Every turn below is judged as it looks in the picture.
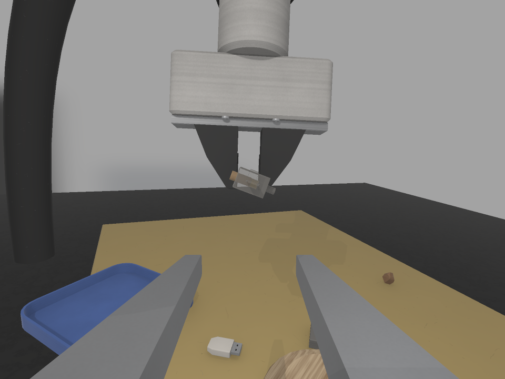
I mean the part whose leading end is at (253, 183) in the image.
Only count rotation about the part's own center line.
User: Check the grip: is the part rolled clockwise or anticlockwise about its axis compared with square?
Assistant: Clockwise
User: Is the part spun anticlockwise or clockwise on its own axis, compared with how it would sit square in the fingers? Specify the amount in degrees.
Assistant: 19° clockwise
